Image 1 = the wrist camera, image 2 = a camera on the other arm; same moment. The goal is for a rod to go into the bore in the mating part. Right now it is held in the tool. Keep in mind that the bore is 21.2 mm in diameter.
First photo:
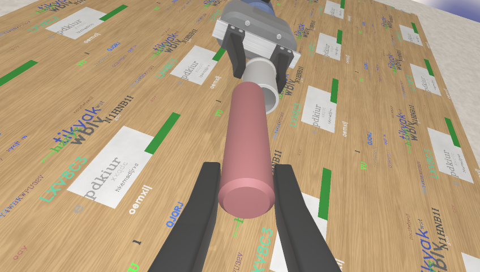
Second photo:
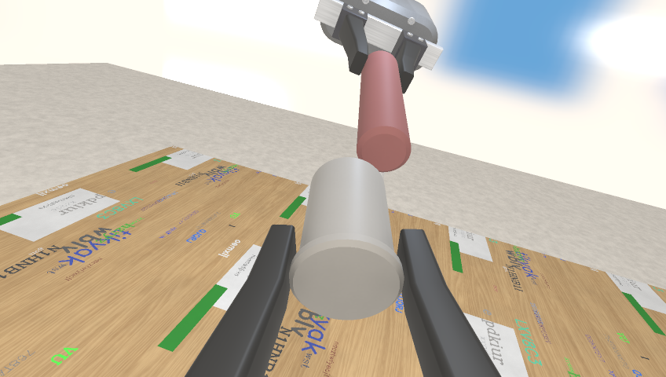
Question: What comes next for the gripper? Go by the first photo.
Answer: Tilt the rod's tail end 5.4° away from the camera, pivoting on its tip. Move the rod 0.84 cm right and 1.23 cm away from the camera. Then push it straight in.
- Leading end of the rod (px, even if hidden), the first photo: [247, 95]
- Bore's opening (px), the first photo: [260, 100]
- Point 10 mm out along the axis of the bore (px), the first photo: [261, 108]
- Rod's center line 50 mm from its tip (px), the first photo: [247, 141]
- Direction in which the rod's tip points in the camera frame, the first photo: [0.02, -0.55, 0.84]
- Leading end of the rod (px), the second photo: [383, 153]
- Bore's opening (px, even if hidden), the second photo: [347, 189]
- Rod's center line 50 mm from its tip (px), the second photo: [381, 95]
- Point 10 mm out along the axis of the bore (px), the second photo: [347, 173]
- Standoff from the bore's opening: 1.31 cm
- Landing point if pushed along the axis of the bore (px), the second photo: [386, 171]
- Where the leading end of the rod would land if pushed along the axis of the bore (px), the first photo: [247, 85]
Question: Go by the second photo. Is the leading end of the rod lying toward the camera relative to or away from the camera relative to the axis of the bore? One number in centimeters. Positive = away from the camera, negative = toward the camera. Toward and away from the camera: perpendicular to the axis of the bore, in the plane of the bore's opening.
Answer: -0.59
